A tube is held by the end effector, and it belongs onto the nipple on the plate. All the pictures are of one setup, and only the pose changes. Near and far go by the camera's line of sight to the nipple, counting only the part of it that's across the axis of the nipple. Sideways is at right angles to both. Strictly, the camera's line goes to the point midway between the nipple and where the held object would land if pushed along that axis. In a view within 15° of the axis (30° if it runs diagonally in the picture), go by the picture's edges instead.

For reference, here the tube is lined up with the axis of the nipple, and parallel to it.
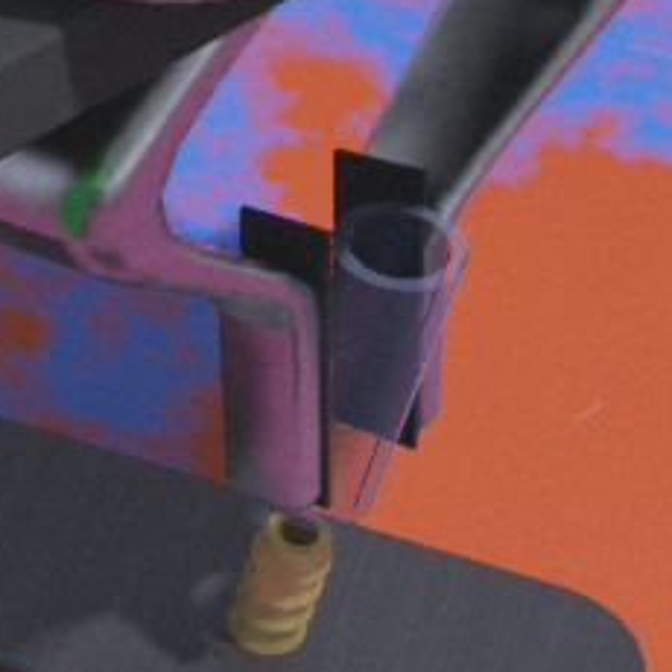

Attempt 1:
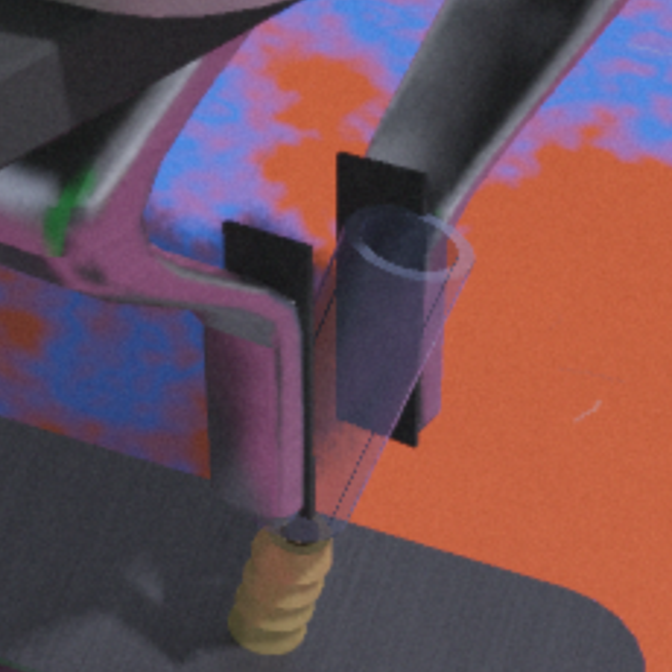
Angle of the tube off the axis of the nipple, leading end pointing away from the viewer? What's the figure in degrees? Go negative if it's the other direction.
-9
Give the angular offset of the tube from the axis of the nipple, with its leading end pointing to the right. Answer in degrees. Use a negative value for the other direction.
-5
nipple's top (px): (299, 531)

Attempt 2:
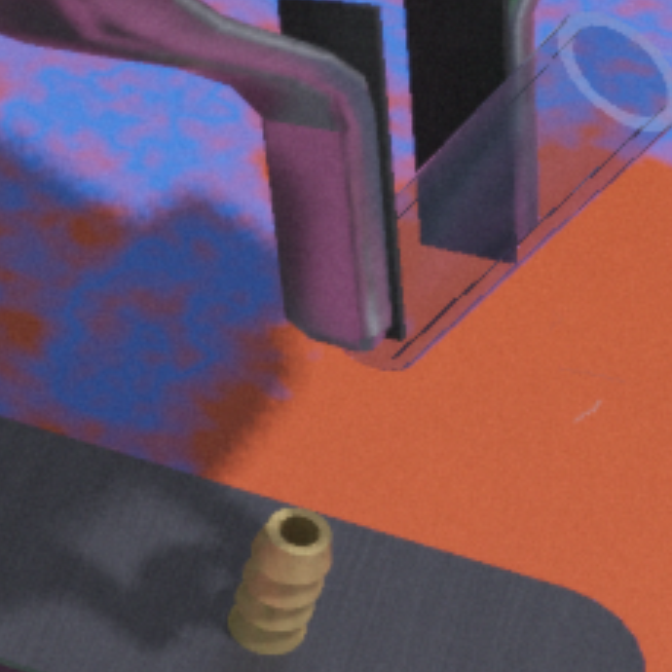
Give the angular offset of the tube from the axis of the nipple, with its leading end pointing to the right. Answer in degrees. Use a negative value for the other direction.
-22
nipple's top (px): (299, 531)

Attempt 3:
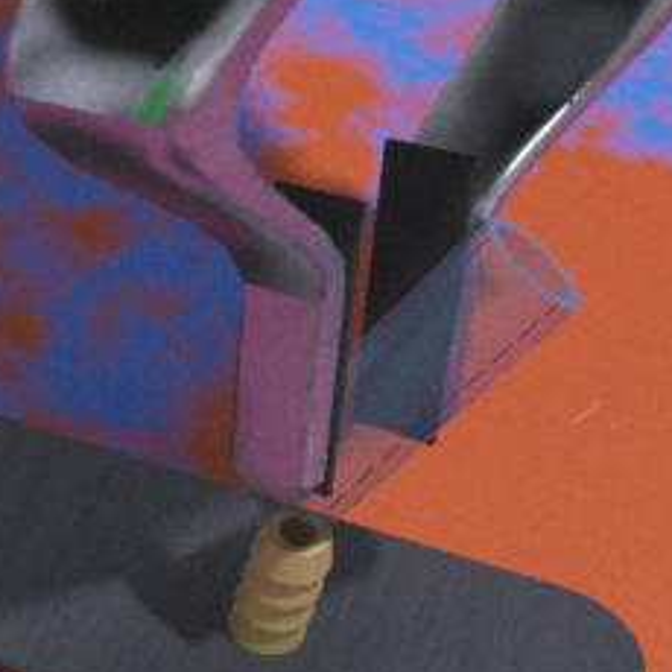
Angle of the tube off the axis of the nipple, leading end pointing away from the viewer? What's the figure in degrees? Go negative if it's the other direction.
-20
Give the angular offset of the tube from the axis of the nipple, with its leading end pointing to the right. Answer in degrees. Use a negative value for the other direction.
-27
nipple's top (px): (299, 531)

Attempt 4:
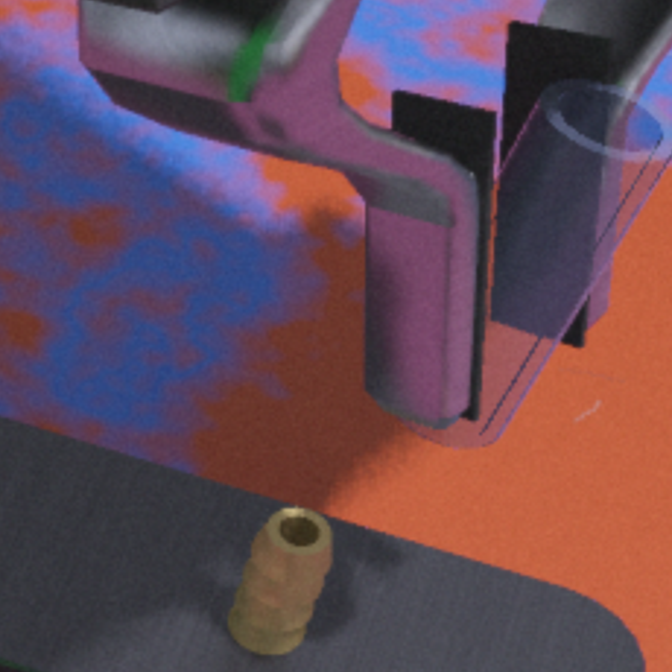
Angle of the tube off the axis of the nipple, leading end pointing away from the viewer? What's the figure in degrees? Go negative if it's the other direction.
-8
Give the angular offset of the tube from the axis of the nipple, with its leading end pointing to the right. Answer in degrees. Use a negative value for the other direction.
-7
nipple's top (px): (299, 531)

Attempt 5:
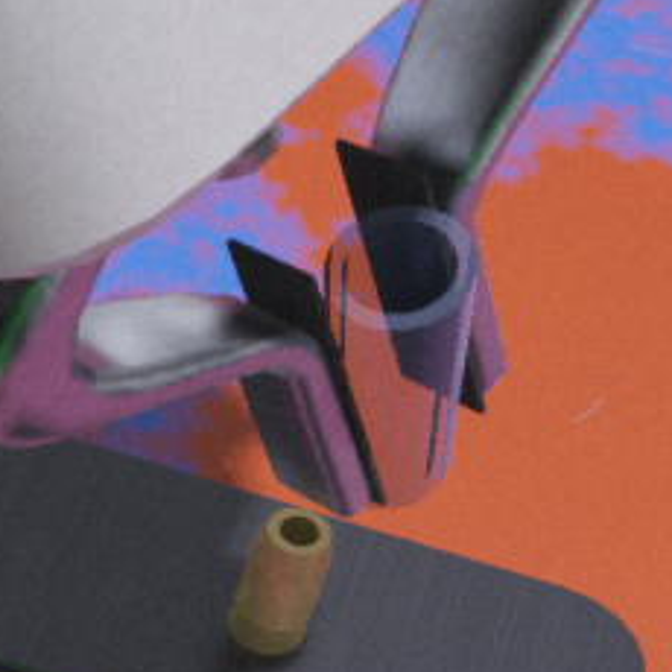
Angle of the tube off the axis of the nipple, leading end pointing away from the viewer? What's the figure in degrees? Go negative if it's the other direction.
18
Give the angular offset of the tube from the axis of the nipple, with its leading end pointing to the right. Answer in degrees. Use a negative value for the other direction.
8
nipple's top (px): (299, 531)

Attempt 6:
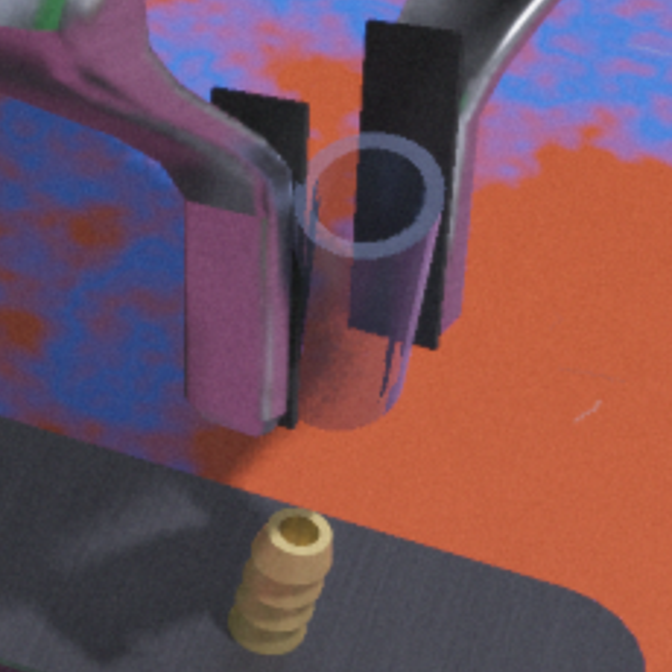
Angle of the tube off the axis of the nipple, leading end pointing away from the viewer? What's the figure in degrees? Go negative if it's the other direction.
20
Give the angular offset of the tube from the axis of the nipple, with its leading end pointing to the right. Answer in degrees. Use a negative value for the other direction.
5
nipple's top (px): (299, 531)

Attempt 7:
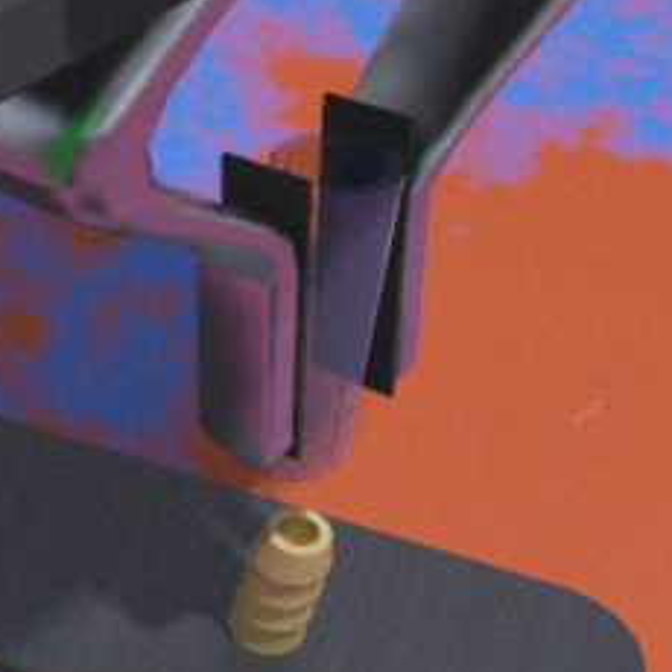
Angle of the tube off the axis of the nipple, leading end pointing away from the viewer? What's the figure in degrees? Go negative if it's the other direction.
-8
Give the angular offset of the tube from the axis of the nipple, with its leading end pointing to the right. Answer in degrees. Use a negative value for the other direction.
6
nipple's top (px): (299, 531)
